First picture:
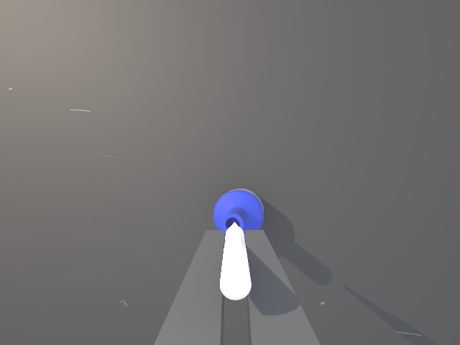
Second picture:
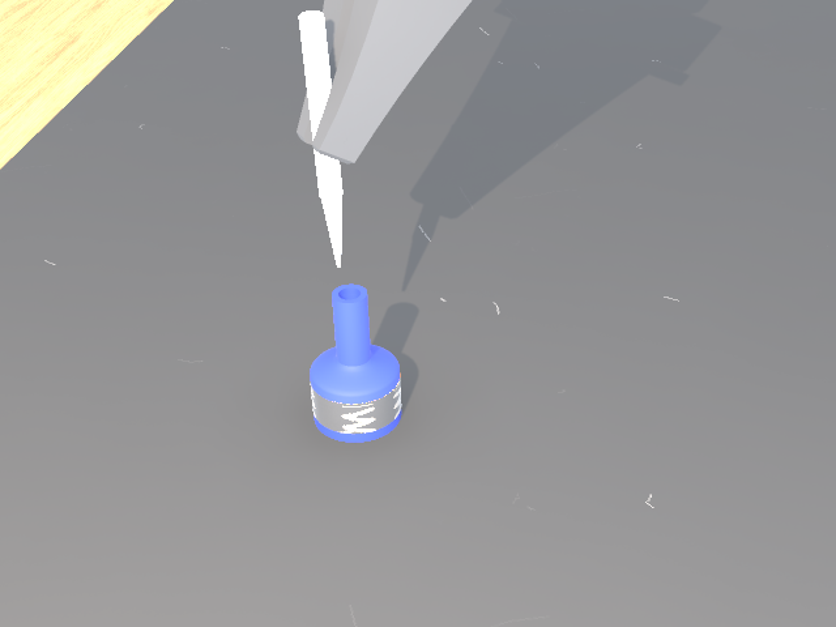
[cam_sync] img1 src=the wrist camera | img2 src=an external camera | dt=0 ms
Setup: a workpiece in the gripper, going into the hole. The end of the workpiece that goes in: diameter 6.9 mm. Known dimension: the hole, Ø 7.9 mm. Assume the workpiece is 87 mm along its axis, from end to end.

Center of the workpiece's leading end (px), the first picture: [234, 223]
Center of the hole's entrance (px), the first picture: [232, 224]
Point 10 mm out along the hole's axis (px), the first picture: [230, 228]
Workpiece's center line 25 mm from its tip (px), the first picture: [234, 233]
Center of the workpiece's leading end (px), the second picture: [339, 267]
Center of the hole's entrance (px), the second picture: [349, 293]
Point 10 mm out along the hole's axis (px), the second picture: [347, 269]
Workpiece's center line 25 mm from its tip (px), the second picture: [331, 199]
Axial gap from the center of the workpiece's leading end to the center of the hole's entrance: 10.3 mm
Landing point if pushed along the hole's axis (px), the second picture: [341, 292]
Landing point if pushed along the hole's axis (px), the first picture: [236, 220]

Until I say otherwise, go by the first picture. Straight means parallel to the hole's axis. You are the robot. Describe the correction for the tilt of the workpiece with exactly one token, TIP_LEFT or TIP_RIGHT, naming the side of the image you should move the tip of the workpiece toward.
TIP_RIGHT

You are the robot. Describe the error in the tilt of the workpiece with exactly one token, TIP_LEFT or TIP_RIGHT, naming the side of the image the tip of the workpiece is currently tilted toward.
TIP_LEFT

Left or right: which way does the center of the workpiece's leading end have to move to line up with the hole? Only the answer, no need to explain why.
Left

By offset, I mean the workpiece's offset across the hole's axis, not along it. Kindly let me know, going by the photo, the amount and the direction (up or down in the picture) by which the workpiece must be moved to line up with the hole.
Down, 2.3 mm

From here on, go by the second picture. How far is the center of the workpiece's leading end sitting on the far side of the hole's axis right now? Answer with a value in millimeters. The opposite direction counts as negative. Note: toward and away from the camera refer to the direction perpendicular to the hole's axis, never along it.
1.3

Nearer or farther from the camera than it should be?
farther
